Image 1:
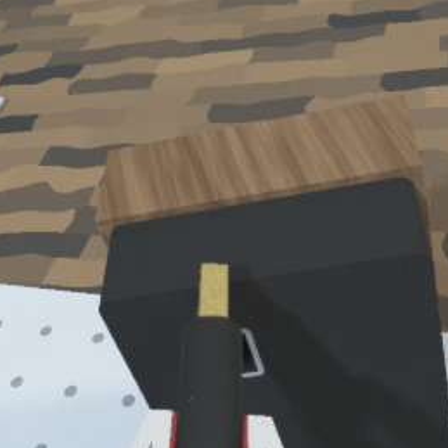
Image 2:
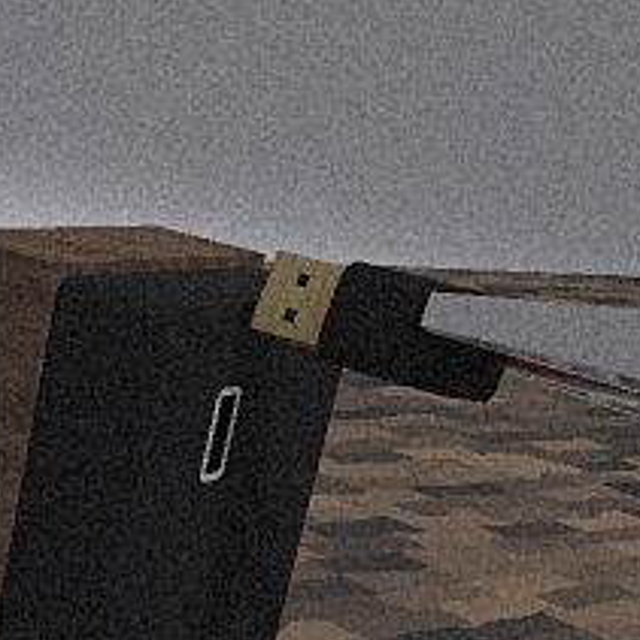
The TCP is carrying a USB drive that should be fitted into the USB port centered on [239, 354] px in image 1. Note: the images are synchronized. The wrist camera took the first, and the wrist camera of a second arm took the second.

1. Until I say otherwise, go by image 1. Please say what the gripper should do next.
Roll the USB drive 18 degrees counterclockwise, as seen from its tail end. Move the USB drive 4.9 mm right and 21.6 mm farther from the camera. Then guide it straight in.
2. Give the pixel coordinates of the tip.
[213, 287]
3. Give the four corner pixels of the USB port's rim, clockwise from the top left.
[219, 335], [244, 332], [258, 371], [234, 374]
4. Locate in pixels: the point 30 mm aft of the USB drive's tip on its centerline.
[208, 443]
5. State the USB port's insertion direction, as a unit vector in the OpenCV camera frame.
[0.02, -0.65, 0.76]
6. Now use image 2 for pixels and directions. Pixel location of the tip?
[268, 292]
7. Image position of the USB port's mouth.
[220, 434]
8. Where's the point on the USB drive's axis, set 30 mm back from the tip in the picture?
[454, 342]
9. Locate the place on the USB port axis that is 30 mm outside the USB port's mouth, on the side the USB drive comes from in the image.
[396, 490]
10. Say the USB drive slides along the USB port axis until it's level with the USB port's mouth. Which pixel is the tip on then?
[254, 289]
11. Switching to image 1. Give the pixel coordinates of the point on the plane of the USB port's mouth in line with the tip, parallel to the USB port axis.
[213, 276]
